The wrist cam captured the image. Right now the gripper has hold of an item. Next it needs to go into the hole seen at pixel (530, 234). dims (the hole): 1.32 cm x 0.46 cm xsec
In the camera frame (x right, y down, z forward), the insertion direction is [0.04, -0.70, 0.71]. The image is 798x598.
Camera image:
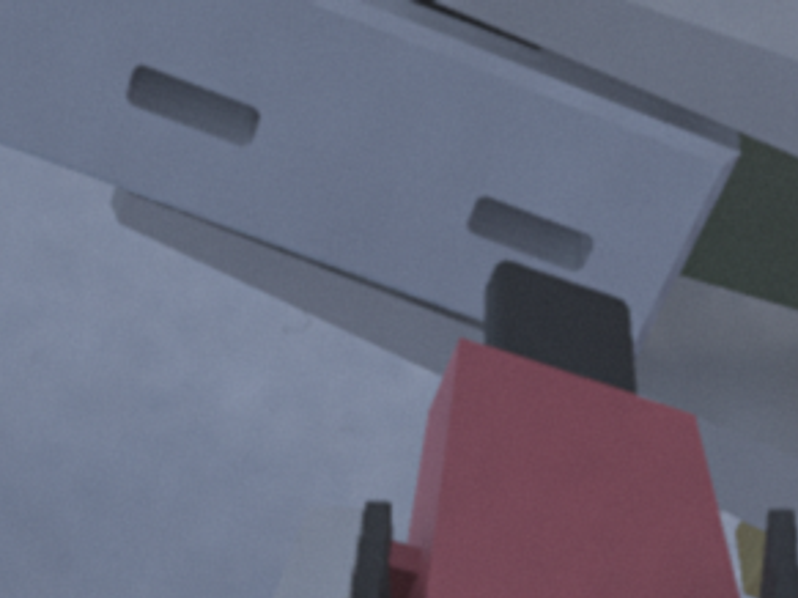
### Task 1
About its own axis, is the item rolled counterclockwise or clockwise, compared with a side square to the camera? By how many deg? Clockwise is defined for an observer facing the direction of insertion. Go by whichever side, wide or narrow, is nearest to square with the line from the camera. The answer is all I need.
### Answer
Clockwise, 24°
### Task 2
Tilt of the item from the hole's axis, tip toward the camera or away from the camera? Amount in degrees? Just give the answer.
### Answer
Toward, 1°
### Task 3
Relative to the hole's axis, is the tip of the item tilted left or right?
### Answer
Left
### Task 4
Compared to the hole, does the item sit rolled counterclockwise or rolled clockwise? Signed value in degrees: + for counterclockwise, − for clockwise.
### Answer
0
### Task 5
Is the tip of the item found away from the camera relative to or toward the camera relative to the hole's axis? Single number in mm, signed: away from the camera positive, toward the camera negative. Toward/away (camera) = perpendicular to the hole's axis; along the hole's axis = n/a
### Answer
-12.5
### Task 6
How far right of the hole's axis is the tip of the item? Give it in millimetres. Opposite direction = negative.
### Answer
2.9
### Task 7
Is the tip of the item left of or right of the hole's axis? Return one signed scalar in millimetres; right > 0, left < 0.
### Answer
2.9
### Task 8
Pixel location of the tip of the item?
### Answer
(557, 298)
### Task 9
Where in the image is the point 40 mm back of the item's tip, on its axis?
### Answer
(569, 582)
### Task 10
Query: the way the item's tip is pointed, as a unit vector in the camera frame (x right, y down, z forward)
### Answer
[-0.01, -0.72, 0.70]
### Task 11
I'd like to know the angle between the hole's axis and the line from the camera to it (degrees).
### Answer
29°
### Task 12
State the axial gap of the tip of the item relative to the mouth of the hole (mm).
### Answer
34.1 mm
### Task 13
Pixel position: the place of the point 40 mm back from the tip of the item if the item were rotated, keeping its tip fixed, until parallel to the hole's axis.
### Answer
(545, 575)
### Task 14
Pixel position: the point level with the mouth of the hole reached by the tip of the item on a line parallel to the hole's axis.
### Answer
(564, 122)
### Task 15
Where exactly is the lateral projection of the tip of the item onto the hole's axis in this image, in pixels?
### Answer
(519, 416)
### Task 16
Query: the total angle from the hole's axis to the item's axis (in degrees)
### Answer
3°
